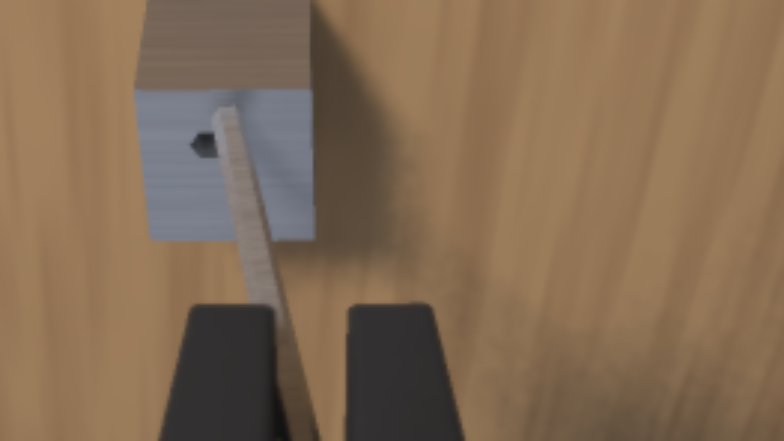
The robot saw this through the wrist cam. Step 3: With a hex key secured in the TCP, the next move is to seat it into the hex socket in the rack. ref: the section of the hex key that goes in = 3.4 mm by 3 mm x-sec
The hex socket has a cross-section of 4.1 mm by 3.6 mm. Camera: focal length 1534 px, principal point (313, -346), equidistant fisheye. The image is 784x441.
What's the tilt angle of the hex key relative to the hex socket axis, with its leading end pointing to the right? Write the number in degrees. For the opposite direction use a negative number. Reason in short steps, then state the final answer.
Leading end at (227, 116)
30 mm back along its center line: (272, 322)
If it were straight, that would be at (213, 325)
The difference has a component of 59.1 px to the right
At about 11.14 px/mm, that's 59.1 / 11.14 = 5.3 mm
Its back end leans asin(5.3 / 30) = 10° that way, so its leading end points to the left
=> -10

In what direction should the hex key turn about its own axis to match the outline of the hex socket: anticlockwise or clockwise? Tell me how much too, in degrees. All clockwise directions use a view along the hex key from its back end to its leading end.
Unclear from this view: probably between 12° clockwise and 18° anticlockwise. I'd look again from closer, or from another side.

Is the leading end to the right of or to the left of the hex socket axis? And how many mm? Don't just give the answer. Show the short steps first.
Leading end at (227, 116), hex socket at (209, 145)
Gap along the axis ≈ 0.4 mm
Pushed straight in, it lands at (227, 114)
Its miss has a component of 15.9 px to the right
Scale that way ≈ 9.42 px/mm
Offset = 15.9 / 9.42 = 1.7 mm
=> 1.7 mm right

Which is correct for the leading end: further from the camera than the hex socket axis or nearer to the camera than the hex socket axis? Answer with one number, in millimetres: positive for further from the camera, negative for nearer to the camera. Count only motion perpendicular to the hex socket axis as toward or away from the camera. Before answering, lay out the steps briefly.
Leading end at (227, 116), hex socket at (209, 145)
Gap along the axis ≈ 0.4 mm
Pushed straight in, it lands at (227, 114)
Its miss has a component of 32.8 px nearer to the camera
Scale that way ≈ 7.03 px/mm
Offset = 32.8 / 7.03 = 4.7 mm
=> -4.7

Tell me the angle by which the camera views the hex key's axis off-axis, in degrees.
41

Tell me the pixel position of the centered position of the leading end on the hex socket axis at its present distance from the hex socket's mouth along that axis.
(208, 148)
